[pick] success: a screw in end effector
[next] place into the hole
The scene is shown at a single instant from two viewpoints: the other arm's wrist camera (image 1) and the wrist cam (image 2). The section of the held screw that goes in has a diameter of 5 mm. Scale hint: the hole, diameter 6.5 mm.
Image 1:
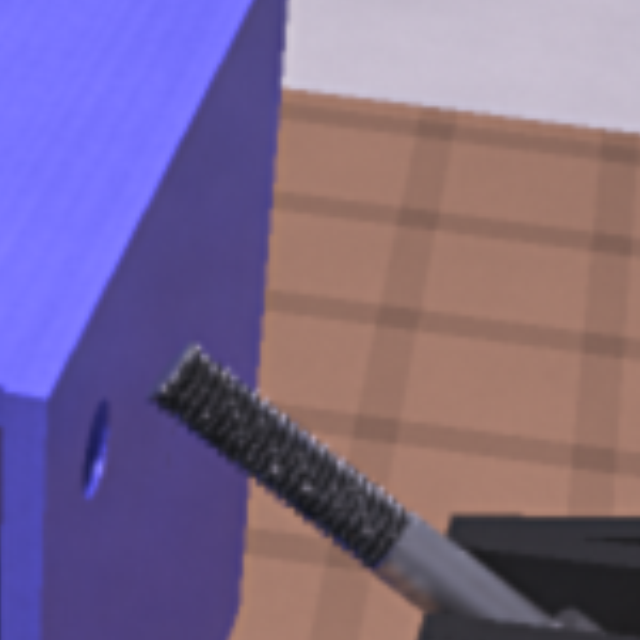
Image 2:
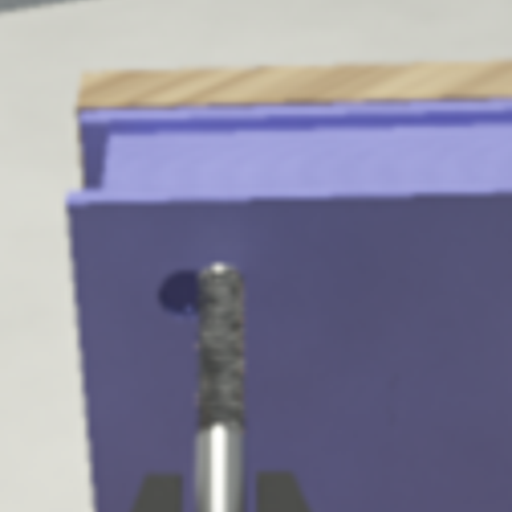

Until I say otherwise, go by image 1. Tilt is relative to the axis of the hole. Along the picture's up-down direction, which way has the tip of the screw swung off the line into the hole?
Upward
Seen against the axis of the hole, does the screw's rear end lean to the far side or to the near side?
Far side
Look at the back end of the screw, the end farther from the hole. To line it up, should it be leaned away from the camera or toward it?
Toward it
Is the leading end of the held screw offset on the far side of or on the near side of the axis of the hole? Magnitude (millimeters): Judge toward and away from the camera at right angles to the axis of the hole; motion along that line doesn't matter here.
Far side, 0.7 mm
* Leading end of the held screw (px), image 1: (168, 370)
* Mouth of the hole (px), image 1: (96, 448)
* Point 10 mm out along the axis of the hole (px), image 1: (248, 475)
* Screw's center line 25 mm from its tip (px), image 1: (468, 601)
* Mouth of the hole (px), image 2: (187, 295)
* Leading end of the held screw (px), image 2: (220, 276)
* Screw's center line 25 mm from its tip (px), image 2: (221, 499)
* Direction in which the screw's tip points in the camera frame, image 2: [0.01, -0.91, 0.40]
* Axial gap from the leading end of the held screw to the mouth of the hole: 3.6 mm
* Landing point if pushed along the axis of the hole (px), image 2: (220, 259)
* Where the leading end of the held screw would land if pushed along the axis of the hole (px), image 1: (113, 360)
